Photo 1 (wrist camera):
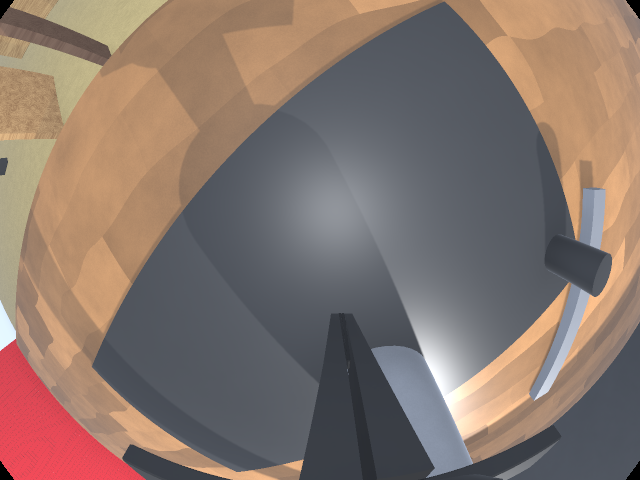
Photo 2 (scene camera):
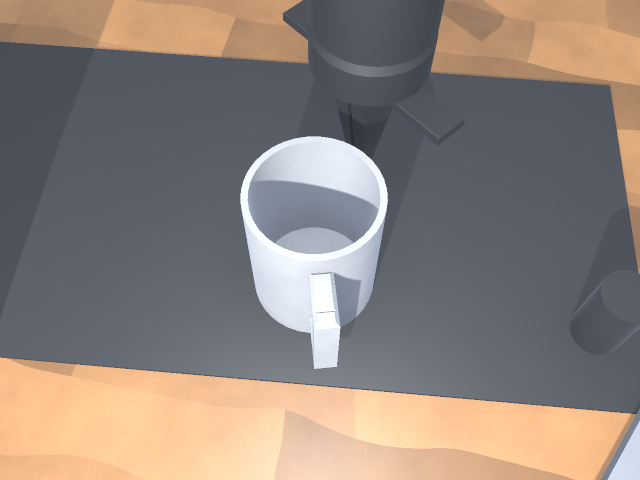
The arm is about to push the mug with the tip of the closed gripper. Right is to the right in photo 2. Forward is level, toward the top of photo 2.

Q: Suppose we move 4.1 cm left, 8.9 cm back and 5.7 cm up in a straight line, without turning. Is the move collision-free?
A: No
